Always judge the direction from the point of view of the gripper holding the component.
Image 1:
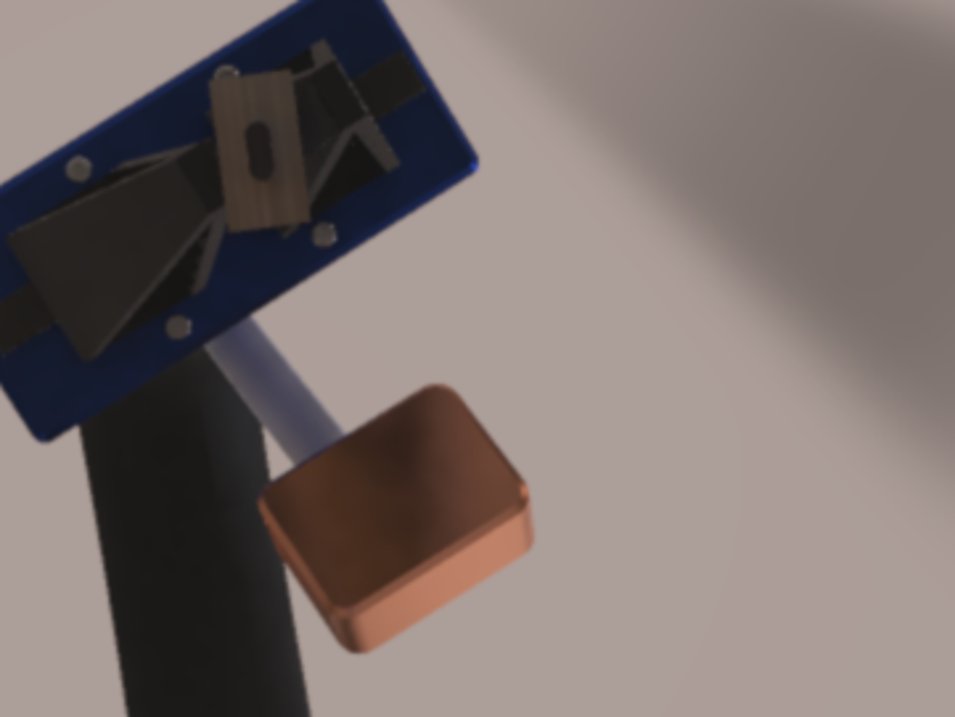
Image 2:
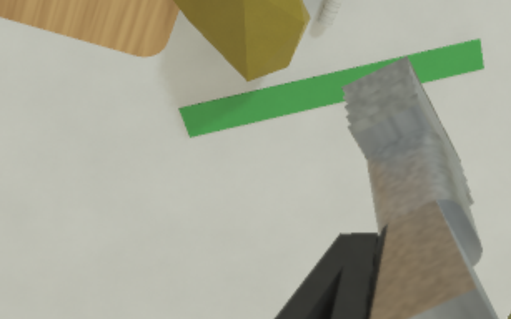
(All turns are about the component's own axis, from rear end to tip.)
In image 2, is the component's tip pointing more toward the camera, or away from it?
away

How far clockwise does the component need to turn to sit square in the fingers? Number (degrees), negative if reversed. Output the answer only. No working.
+24.2
